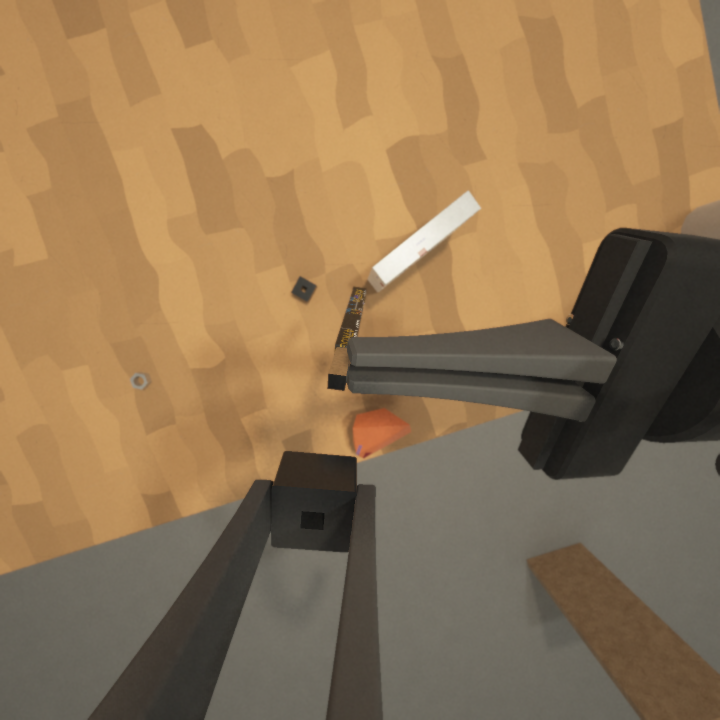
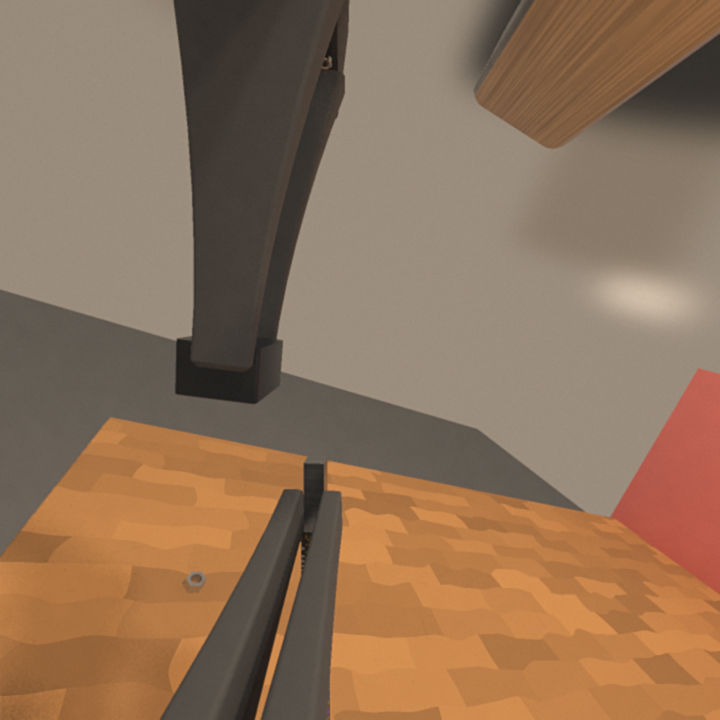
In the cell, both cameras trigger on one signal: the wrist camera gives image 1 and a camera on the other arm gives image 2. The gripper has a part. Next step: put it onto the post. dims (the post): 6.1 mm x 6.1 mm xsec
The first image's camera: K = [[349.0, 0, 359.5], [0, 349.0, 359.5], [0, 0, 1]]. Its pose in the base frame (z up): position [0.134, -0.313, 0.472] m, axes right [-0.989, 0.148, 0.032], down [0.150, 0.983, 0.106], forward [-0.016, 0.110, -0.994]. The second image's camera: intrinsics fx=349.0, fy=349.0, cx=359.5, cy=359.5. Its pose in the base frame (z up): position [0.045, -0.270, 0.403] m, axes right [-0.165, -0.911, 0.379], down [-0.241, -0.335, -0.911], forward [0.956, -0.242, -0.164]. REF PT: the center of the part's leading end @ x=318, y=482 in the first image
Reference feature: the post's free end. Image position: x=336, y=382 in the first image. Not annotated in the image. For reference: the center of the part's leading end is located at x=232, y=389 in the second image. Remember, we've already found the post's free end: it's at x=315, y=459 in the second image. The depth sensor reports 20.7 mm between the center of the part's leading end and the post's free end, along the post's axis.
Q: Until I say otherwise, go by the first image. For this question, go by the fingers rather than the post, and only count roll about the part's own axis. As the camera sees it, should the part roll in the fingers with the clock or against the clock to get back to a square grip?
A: against the clock

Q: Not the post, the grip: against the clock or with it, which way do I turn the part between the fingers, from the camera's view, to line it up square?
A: against

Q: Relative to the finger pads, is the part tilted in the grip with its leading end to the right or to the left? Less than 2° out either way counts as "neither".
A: Left

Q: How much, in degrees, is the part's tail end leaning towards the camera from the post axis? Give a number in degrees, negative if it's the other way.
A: 6.3

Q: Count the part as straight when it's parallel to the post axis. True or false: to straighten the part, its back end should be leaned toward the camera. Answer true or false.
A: false

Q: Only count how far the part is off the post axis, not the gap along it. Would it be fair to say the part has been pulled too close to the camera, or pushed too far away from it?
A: pushed

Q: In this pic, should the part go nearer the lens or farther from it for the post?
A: Nearer

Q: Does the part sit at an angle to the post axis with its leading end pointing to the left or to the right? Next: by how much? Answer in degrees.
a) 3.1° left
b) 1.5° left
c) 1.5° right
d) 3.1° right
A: a

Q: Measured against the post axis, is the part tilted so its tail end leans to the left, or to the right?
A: Right

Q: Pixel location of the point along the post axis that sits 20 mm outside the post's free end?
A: x=327, y=417

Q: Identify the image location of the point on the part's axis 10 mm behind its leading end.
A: x=314, y=505

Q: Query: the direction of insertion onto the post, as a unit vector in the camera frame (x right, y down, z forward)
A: [0.07, -0.46, 0.88]

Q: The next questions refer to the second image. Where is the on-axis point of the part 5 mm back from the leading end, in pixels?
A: x=233, y=373

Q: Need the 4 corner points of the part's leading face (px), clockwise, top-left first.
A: x=173, y=394, x=213, y=377, x=280, y=385, x=256, y=405

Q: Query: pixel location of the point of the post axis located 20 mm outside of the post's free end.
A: x=315, y=394

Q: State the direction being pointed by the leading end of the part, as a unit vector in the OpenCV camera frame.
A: [-0.11, 0.98, 0.16]

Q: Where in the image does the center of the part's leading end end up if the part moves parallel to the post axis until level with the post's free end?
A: x=233, y=455

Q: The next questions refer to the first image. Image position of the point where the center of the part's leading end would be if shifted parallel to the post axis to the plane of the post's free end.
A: x=328, y=440

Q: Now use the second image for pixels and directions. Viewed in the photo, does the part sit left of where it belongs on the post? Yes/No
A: Yes
